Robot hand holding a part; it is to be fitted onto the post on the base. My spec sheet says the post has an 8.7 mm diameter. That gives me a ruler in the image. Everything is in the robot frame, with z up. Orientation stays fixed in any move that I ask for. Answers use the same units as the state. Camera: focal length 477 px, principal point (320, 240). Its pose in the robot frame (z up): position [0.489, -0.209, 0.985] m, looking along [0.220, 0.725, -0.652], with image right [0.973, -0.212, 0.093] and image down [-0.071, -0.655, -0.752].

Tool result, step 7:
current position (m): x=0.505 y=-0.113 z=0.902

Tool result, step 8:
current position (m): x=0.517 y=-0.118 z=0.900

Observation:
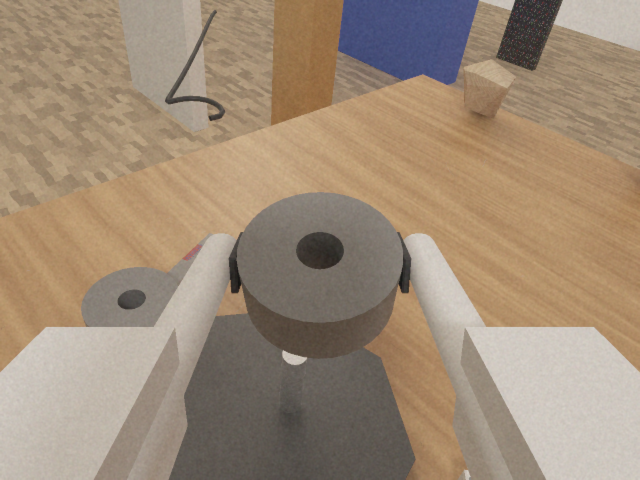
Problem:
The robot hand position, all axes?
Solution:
x=0.517 y=-0.118 z=0.900
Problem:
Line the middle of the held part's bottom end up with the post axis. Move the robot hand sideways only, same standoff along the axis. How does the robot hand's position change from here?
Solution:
x=-0.001 y=0.014 z=0.000
